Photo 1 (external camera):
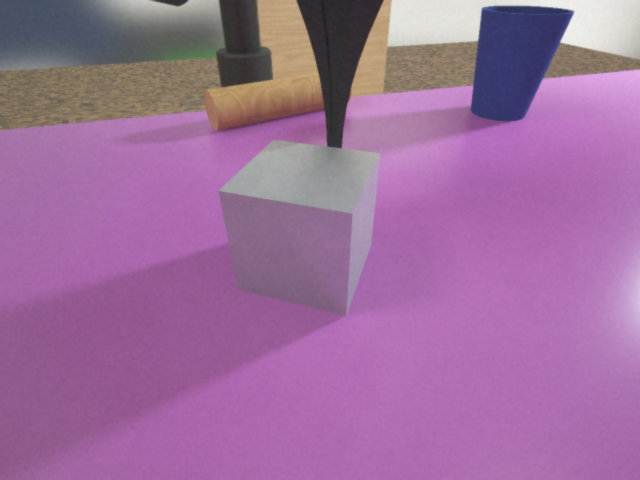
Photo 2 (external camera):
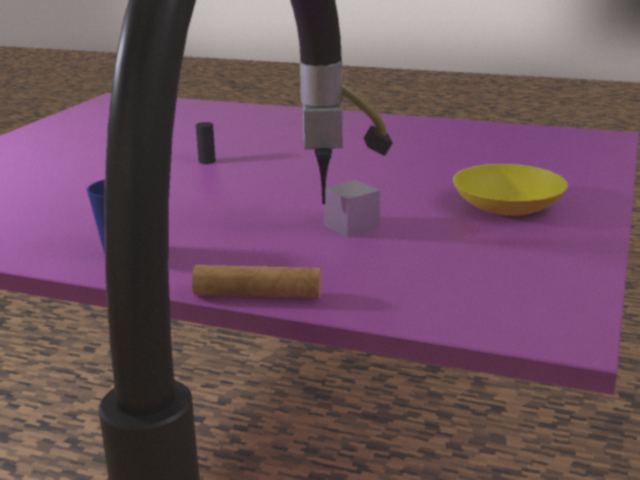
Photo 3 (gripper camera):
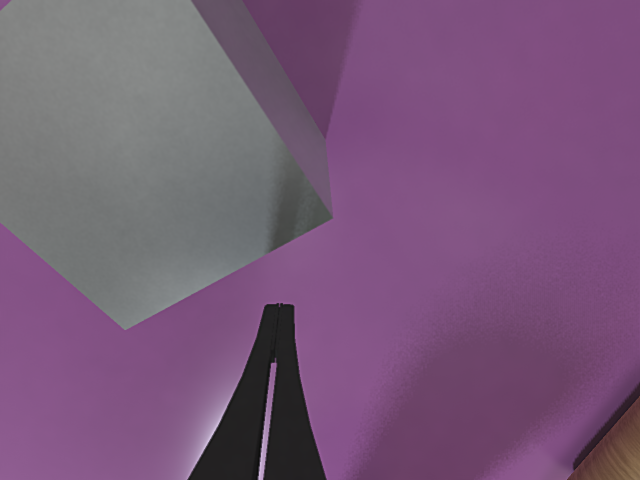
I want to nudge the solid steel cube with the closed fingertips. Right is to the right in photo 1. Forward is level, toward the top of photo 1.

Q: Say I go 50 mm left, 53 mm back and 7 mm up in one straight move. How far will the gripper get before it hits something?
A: About 19 mm
